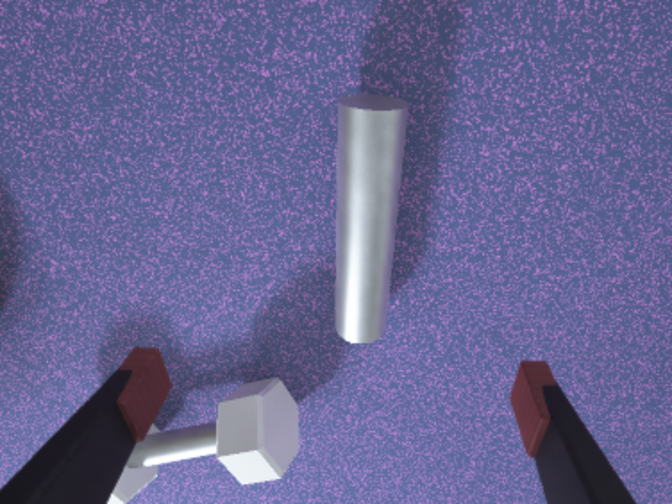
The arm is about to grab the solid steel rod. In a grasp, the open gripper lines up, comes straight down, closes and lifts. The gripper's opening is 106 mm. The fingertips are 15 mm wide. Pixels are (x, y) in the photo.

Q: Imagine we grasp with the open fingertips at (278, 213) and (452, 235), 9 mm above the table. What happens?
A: It's held firmly, and lifts cleanly.
